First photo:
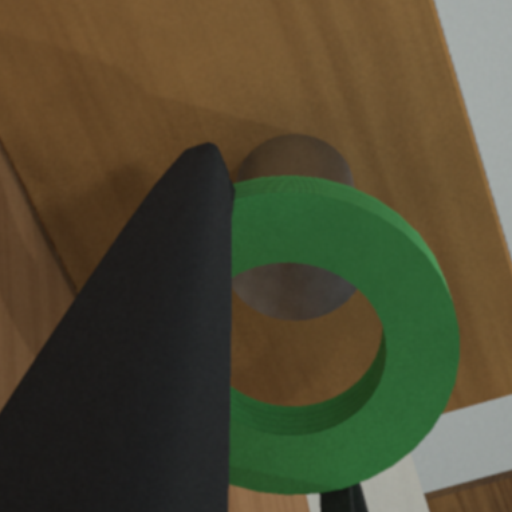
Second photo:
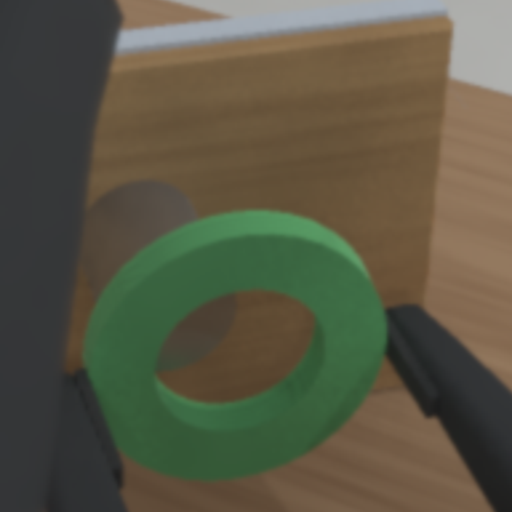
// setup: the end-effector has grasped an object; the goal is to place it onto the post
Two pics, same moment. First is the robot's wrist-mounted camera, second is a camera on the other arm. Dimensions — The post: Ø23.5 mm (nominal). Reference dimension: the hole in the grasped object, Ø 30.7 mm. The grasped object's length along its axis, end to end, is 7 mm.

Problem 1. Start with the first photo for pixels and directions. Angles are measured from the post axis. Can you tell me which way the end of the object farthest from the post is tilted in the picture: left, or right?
Left

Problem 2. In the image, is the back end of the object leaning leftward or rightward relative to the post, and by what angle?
Leftward, 1.6°

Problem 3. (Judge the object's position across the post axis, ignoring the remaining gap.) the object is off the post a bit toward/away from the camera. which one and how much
away, 11.2 mm

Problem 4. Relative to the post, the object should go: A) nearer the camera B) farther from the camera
A

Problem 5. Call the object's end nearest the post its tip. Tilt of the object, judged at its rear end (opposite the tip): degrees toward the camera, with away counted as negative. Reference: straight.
4.1°

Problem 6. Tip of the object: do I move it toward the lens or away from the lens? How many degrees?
Toward the lens, 4.1°

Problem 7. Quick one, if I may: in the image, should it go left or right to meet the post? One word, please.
right

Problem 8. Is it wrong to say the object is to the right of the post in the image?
Yes
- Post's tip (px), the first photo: (295, 259)
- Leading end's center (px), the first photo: (289, 326)
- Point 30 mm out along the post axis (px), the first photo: (296, 385)
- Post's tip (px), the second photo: (173, 317)
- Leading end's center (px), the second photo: (231, 335)
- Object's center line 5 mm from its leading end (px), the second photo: (238, 353)
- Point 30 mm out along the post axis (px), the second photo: (222, 430)
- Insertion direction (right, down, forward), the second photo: [-0.34, -0.41, 0.85]
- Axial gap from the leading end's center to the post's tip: 2.2 mm
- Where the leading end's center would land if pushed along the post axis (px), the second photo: (228, 328)
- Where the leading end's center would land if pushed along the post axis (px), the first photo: (289, 318)

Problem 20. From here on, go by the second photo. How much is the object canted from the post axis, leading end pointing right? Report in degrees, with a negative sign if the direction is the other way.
4.2

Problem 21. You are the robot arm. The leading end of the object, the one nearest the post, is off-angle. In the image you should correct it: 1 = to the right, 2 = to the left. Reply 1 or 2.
2
